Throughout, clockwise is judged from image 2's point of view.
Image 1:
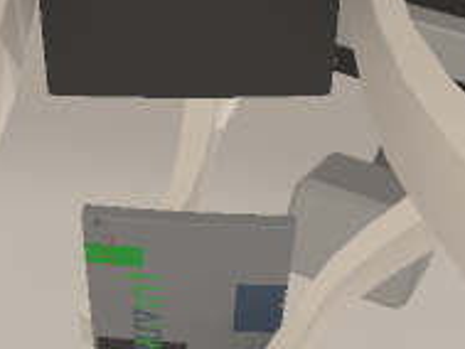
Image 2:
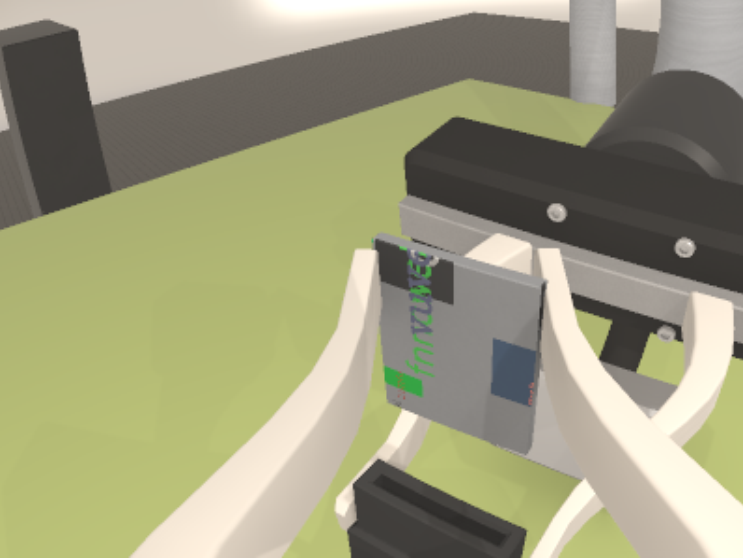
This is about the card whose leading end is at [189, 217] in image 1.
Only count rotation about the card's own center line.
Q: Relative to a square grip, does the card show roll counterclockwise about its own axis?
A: No
